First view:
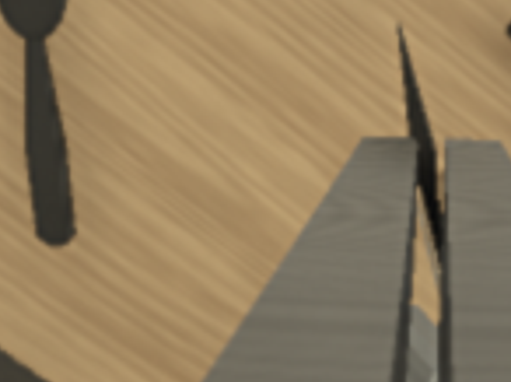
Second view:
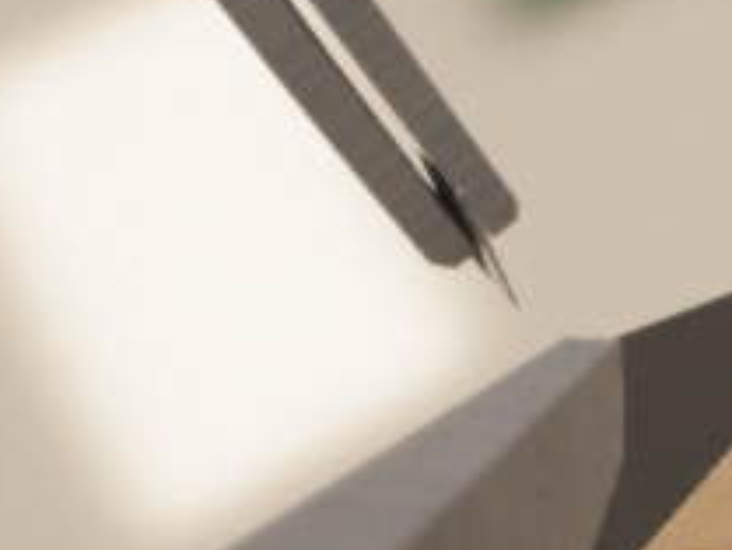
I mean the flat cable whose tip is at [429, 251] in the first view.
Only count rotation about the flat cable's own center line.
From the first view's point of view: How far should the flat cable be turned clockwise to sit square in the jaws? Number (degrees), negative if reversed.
13

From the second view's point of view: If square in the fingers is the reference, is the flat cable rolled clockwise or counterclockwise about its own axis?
Clockwise

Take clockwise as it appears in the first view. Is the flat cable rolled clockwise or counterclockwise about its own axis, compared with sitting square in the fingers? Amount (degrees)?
Counterclockwise, 13 degrees

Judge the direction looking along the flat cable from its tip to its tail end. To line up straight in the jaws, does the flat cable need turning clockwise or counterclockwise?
Counterclockwise
